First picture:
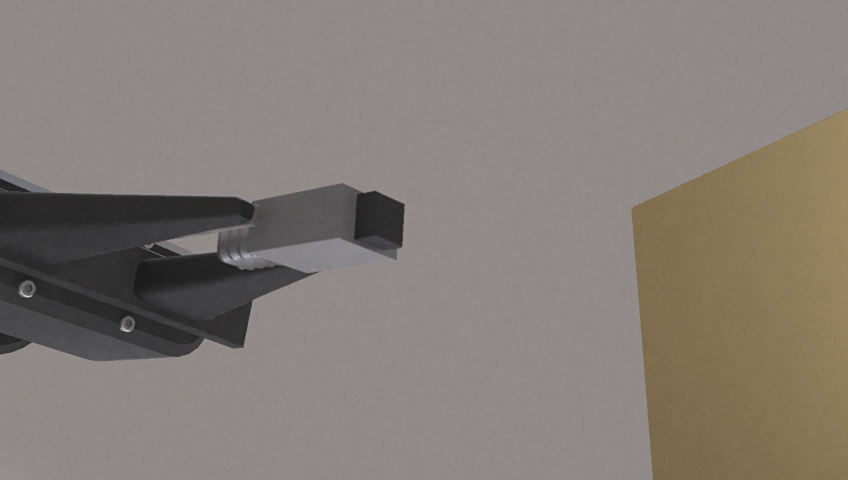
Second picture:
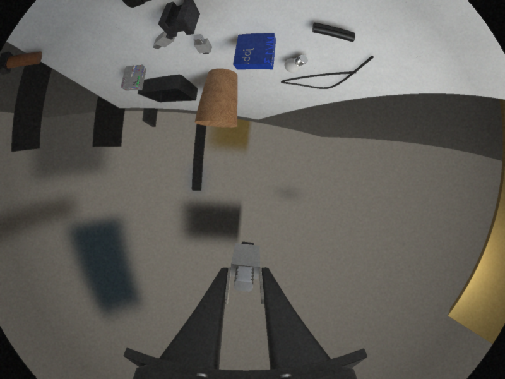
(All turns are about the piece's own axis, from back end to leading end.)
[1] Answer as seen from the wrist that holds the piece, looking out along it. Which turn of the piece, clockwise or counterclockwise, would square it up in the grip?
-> counterclockwise
